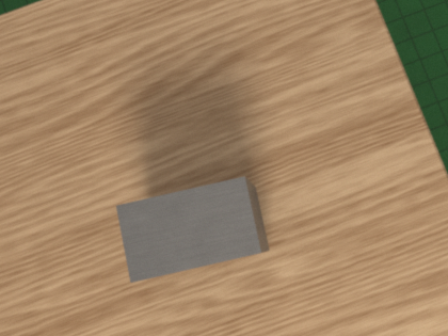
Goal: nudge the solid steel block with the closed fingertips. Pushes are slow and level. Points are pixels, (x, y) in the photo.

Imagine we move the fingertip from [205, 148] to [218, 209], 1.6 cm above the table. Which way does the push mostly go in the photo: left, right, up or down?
down

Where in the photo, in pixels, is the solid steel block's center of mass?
[199, 230]

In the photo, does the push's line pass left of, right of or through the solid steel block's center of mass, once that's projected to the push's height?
Right of it

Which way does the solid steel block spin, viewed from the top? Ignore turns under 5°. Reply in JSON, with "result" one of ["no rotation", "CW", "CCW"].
{"result": "CW"}
